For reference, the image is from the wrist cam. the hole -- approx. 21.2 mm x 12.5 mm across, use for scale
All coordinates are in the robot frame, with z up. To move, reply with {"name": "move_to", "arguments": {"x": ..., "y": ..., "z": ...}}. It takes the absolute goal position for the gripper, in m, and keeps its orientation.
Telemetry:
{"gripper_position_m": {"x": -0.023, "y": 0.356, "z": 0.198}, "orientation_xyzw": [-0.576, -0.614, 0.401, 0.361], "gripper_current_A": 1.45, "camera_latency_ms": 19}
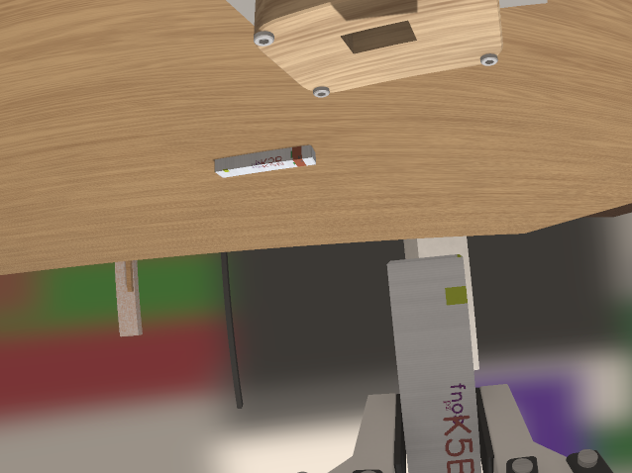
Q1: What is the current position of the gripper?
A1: {"x": -0.023, "y": 0.356, "z": 0.198}

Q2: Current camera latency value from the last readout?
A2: 19 ms
